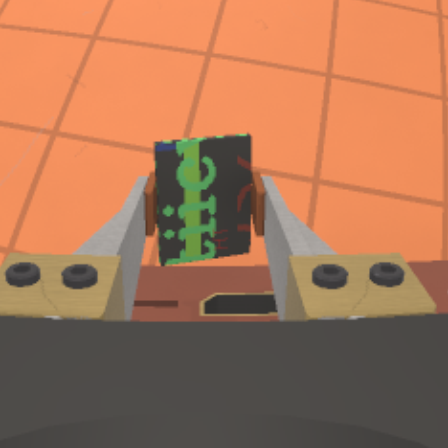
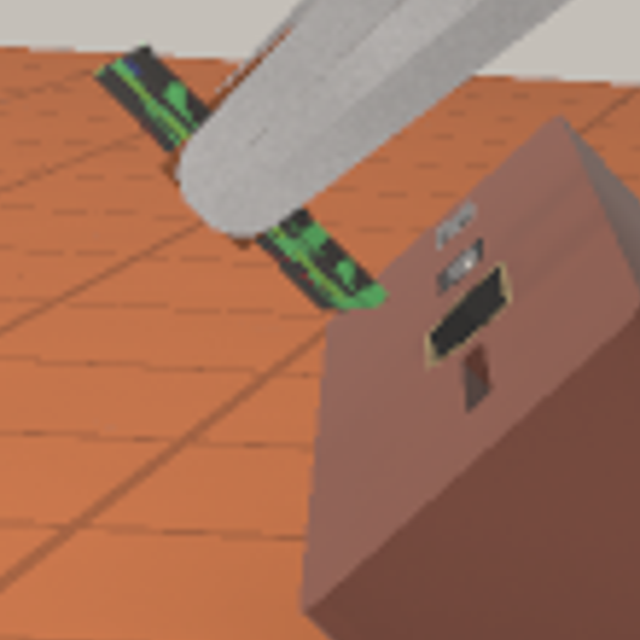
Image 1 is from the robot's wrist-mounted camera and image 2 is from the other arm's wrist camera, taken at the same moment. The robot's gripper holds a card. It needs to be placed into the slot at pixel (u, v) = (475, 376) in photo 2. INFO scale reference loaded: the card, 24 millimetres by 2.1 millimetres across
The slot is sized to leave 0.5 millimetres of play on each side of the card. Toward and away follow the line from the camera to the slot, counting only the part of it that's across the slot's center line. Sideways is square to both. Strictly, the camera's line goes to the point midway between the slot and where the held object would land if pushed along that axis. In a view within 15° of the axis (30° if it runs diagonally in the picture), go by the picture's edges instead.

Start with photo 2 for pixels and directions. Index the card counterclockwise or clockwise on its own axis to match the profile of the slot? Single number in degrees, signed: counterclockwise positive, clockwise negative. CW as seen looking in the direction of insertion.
-17
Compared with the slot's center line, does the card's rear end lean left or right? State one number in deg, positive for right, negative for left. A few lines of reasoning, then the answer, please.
Leading end at x=354, y=304
30 mm back along its center line: x=133, y=76
If it were straight, that would be at x=130, y=78
The difference has a component of 3.3 px right
At about 10.32 px/mm, that's 3.3 / 10.32 = 0.3 mm
Its rear end leans asin(0.3 / 30) = 1° that way, so its leading end points left
Answer: 1
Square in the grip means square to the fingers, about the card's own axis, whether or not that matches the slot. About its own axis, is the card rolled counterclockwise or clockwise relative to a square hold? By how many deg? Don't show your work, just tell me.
Counterclockwise, 17°
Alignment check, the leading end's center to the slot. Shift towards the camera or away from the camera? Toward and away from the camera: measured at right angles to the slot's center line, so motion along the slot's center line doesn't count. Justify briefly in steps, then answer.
Photo 2: leading end at x=354, y=304, slot at x=475, y=376
Photo 1: leading end at x=205, y=258, slot at x=129, y=303
Let g be the gap along the axis, d the offset away from photo 2's camera, and s the offset to the right in photo 2
s ≈ -3.5 mm
In photo 2 it looks 13.4 mm out along the axis: 0.99 g + 0.16 d = 13.4
In photo 1 it looks 20.2 mm across the axis (right is positive): 1.0 d - 0.02 s = 20.2
Solving: g = 10.3 mm, d = 20.1 mm
Answer: Towards
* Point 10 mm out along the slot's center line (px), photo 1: x=127, y=269
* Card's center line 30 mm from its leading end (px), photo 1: x=203, y=146
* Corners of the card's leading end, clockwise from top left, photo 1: x=159, y=263, x=247, y=250, x=250, y=253, x=161, y=266
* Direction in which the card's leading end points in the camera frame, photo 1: [0.01, 0.95, 0.30]
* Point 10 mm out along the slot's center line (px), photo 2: x=401, y=300
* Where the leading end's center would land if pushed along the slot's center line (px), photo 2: x=426, y=376
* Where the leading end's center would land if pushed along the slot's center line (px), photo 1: x=205, y=292
